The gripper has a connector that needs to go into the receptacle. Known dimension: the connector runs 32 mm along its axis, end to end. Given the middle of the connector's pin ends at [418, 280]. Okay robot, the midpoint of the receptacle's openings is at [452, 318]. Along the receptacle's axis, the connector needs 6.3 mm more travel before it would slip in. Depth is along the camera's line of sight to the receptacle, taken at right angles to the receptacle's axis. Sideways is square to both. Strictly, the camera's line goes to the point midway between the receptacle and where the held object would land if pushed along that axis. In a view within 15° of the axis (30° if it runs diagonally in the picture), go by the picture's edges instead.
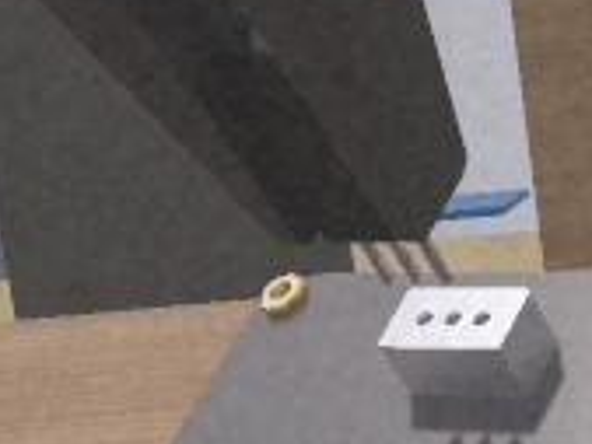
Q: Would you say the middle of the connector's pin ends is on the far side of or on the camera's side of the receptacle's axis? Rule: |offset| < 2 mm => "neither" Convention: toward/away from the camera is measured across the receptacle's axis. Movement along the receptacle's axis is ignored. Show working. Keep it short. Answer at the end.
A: Tip at [418, 280], receptacle at [452, 318]
Gap along the axis ≈ 6.3 mm
Pushed straight in, it lands at [445, 323]
Its miss has a component of 0.7 px towards the camera
Scale that way ≈ 5.91 px/mm
Offset = 0.7 / 5.91 = 0.1 mm
So: neither
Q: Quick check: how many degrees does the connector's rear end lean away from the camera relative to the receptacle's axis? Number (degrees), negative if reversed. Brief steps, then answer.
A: Tip at [418, 280]
10 mm back along its center line: [373, 207]
If it were straight, that would be at [373, 207]
The difference has a component of 0.0 px away from the camera
At about 5.73 px/mm, that's 0.0 / 5.73 = 0.0 mm
Its rear end leans asin(0.0 / 10) = 0° that way
So: 0
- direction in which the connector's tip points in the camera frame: [0.41, 0.65, 0.65]
